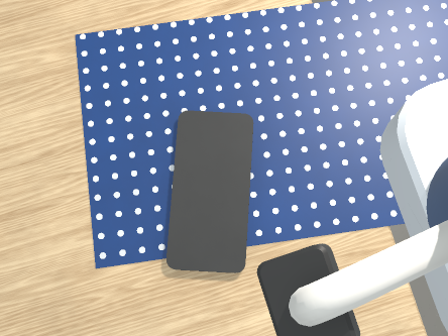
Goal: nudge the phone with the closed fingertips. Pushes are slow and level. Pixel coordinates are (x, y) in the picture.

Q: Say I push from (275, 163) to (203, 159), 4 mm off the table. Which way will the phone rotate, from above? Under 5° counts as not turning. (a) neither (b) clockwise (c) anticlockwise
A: c
